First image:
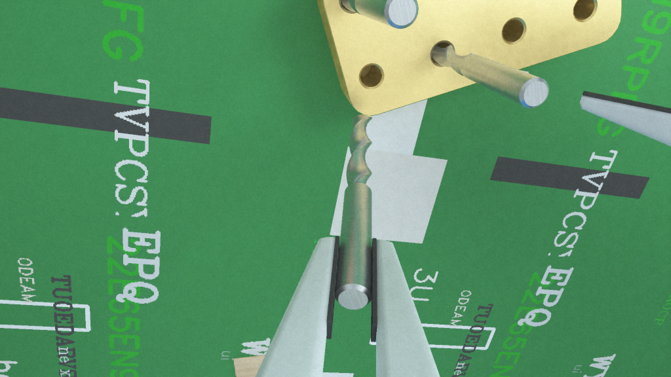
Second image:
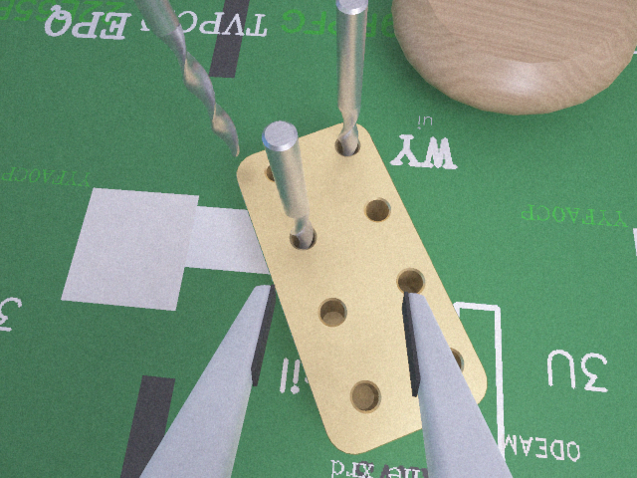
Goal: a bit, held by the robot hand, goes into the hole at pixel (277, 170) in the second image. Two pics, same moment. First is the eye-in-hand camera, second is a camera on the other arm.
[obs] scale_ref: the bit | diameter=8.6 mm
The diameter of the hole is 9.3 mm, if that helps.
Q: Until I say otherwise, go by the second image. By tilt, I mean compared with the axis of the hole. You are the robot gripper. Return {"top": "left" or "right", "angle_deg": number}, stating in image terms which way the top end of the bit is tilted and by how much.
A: {"top": "left", "angle_deg": 6}
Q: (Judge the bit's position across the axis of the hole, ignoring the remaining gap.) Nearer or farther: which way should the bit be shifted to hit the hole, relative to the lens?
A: Nearer
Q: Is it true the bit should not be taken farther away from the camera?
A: Yes
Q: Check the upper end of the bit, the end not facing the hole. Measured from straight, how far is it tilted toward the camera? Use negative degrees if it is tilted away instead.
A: -13°
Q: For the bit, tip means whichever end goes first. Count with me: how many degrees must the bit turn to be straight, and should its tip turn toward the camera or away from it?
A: 13 degrees, away from the camera.
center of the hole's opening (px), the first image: (371,76)
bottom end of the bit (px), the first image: (361,118)
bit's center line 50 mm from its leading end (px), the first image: (358,185)
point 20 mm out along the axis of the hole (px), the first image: (382,86)
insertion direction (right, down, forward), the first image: [-0.13, -0.42, 0.90]
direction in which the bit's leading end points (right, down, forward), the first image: [0.07, -0.56, 0.83]
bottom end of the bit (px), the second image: (235,148)
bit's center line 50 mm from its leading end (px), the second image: (173,39)
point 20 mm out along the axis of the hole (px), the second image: (269,145)
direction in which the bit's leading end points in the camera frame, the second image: [0.22, 0.49, 0.84]
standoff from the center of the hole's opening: 10.5 mm
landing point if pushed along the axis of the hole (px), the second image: (240,161)
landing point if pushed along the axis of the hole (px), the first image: (357,111)
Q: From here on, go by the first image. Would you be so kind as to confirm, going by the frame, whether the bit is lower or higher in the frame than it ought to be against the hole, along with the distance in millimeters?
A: Lower, 15.1 mm
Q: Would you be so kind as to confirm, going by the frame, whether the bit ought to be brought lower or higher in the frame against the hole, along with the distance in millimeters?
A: Higher, 15.1 mm
